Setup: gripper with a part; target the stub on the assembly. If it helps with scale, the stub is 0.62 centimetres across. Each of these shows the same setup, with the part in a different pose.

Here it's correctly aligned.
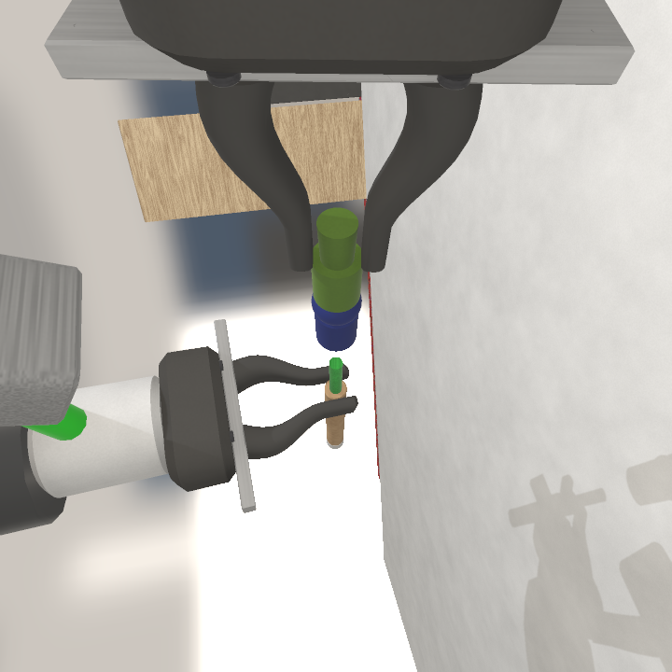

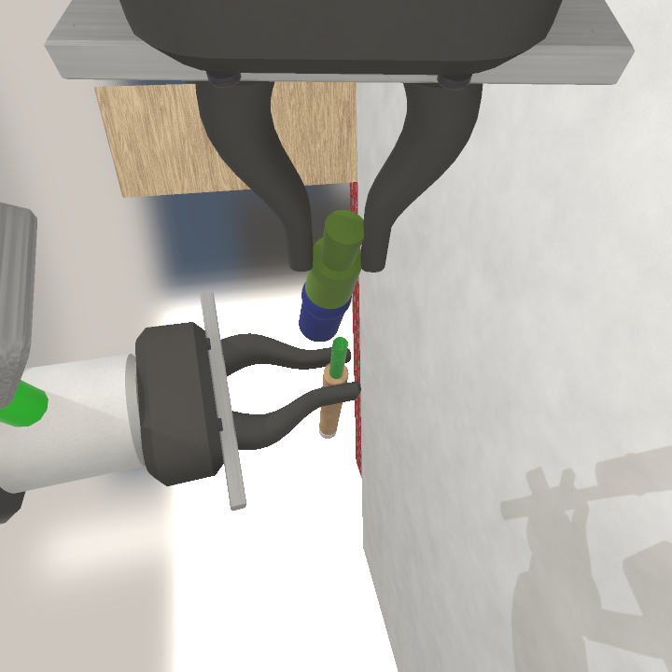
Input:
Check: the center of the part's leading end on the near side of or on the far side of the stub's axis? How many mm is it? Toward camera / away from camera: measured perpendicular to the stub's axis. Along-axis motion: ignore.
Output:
Far side, 6.3 mm
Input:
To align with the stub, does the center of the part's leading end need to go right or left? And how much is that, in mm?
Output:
Right, 9.2 mm
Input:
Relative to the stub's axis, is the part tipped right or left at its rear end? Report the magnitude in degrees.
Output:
Right, 6 degrees
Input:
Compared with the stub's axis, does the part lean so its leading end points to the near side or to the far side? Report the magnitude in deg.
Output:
Far side, 3 degrees
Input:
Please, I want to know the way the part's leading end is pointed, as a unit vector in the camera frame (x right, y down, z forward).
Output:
[-0.16, 0.40, 0.90]

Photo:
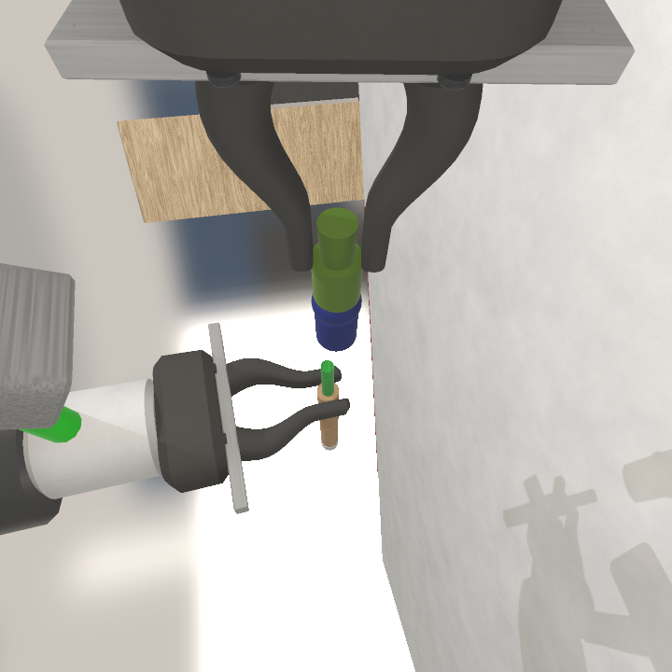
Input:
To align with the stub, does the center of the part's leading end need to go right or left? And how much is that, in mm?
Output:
Left, 3.9 mm
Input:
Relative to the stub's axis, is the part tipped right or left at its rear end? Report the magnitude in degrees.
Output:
0 degrees
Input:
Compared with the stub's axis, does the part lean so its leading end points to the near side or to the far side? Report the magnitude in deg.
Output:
0 degrees
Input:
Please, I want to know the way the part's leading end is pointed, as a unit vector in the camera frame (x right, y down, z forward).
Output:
[0.00, 0.49, 0.87]

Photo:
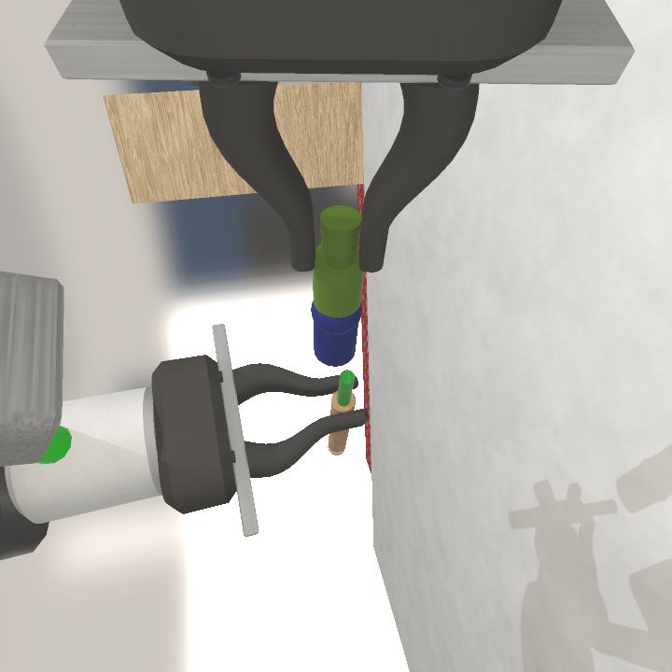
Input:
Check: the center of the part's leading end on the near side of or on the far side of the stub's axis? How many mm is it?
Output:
Far side, 4.4 mm
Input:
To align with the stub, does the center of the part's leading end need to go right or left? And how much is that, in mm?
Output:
Right, 6.1 mm
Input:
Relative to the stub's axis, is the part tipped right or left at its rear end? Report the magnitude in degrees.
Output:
Left, 1 degree
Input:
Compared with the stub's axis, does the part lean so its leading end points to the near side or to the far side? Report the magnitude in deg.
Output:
Near side, 11 degrees
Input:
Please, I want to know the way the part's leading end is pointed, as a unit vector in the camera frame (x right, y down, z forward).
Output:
[-0.03, 0.62, 0.79]
